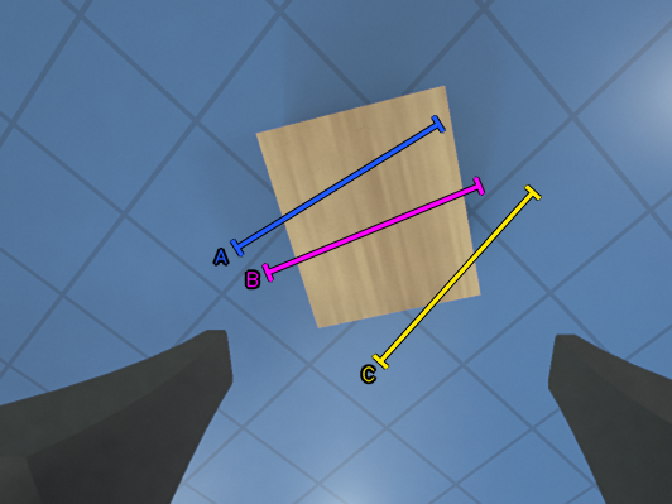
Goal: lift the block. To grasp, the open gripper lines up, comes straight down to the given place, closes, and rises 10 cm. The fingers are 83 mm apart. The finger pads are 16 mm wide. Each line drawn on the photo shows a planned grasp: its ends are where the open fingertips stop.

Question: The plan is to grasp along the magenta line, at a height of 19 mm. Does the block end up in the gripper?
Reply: Yes.
